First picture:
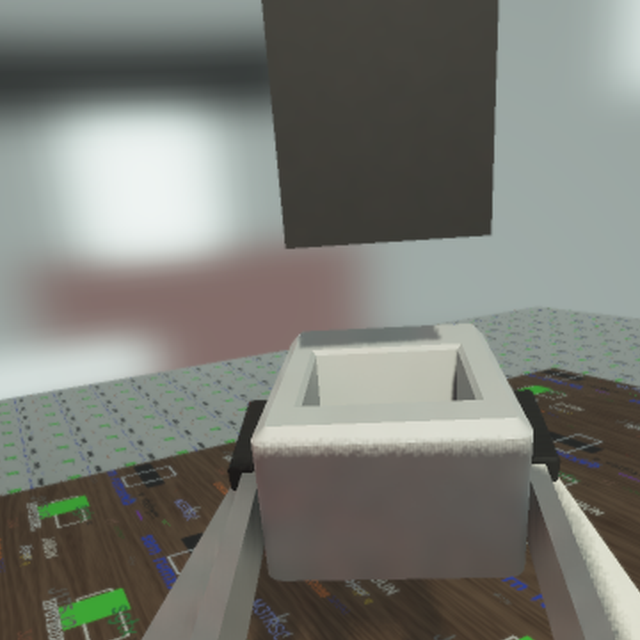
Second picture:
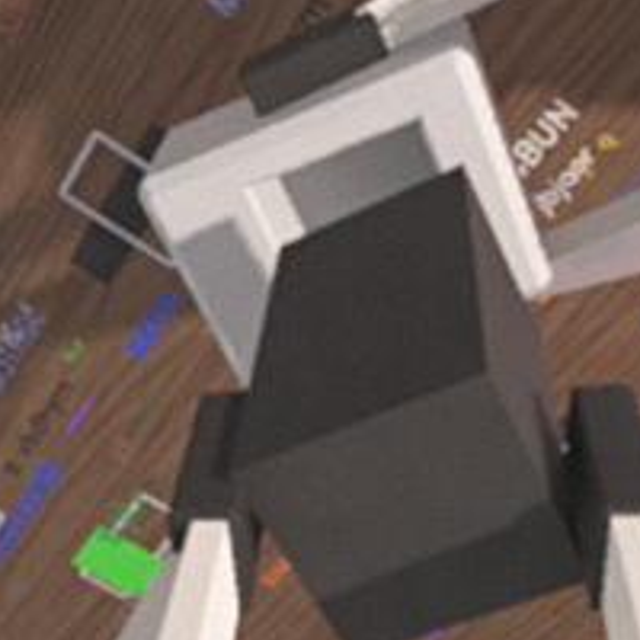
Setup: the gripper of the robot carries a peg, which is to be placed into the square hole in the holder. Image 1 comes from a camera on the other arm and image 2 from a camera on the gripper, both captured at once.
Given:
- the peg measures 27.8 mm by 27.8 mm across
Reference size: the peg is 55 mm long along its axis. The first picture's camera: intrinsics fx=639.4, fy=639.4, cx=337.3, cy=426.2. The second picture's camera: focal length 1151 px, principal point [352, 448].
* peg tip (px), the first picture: [382, 229]
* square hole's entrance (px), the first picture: [386, 371]
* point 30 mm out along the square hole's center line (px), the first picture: [380, 197]
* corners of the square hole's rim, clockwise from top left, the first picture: [315, 351], [457, 345], [477, 397], [300, 404]
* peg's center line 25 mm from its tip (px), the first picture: [375, 42]
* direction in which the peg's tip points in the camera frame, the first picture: [0.07, 0.91, 0.41]
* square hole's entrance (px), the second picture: [367, 234]
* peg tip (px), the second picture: [411, 289]
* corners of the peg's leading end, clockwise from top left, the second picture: [279, 245], [463, 162], [539, 331], [366, 400]
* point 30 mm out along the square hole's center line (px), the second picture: [361, 320]
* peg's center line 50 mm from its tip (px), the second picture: [414, 498]
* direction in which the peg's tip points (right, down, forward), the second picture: [0.04, -0.56, 0.83]
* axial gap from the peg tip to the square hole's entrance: 26.0 mm
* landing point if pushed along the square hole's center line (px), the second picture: [411, 217]
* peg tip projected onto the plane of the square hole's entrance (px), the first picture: [387, 386]
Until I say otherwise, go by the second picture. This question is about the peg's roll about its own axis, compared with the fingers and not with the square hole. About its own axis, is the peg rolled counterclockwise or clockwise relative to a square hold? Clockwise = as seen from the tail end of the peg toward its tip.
counterclockwise
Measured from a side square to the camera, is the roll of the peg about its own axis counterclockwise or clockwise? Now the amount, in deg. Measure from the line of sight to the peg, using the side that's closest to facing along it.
counterclockwise, 24°
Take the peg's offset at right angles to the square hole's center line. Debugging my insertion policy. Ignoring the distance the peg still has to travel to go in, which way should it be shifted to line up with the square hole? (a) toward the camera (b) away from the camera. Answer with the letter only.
b
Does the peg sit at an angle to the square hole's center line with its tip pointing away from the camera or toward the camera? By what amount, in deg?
0°
